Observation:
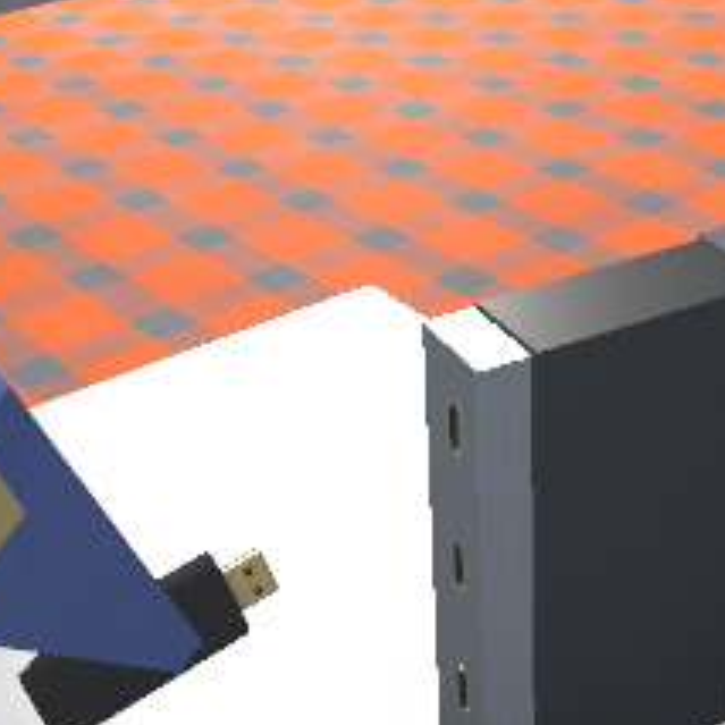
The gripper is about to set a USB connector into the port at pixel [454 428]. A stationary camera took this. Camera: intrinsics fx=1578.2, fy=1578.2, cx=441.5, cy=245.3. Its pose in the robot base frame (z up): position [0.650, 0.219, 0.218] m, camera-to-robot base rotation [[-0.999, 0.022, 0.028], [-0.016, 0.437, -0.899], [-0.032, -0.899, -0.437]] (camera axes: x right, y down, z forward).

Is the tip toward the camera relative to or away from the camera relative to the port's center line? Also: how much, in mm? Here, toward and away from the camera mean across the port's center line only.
8 mm away
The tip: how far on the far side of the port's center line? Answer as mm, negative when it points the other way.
8
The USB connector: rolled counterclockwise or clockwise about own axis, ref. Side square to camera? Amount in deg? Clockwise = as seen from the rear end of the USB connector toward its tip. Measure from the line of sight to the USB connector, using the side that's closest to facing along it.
Can't tell exactly from this view: somewhere between 47° clockwise and 17° clockwise. I'd look again from closer, or from another side.
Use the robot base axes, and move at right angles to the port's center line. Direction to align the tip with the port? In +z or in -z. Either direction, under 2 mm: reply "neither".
+z
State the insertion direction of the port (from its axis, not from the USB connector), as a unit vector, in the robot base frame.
[-0.87, -0.49, 0.00]
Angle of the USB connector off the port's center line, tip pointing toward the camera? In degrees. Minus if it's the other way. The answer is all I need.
9
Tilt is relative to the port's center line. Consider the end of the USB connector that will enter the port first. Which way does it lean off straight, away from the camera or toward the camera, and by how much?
Toward the camera, 9°
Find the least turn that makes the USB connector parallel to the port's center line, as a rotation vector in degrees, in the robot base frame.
[7, -13, -1]
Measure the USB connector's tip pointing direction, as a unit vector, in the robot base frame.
[-0.84, -0.48, 0.26]
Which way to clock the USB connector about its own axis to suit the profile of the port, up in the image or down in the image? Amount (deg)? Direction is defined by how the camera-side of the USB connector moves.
Unclear from this view: probably between 9° up and 21° down. A closer look or another angle would help.
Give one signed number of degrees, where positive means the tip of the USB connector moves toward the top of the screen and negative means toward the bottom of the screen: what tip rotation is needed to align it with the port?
-12
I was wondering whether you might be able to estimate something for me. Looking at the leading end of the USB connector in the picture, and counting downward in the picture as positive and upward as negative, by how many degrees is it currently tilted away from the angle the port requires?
-12°
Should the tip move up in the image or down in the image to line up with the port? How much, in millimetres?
12 mm up
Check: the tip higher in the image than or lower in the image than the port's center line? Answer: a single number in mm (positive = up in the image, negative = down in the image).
-12
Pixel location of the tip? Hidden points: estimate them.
(269, 567)
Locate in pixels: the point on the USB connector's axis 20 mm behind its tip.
(155, 635)
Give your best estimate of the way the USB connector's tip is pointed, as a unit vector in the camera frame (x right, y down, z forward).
[0.84, -0.46, 0.29]
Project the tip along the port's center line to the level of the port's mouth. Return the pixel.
(457, 503)
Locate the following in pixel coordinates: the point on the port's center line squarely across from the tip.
(261, 490)
